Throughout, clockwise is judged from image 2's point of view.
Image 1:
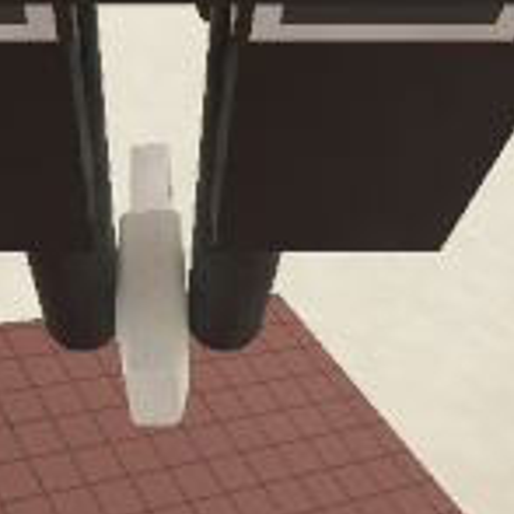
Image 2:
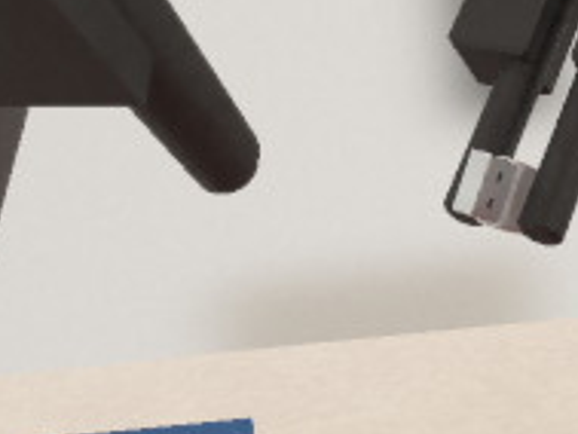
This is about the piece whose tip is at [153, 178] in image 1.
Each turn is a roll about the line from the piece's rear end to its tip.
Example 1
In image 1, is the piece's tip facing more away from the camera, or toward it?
away
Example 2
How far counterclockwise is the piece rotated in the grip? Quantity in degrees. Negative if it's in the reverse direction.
-4.7
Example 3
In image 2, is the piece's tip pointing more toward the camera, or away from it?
toward
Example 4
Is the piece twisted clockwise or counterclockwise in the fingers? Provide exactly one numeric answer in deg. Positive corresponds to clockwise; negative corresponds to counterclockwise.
4.7
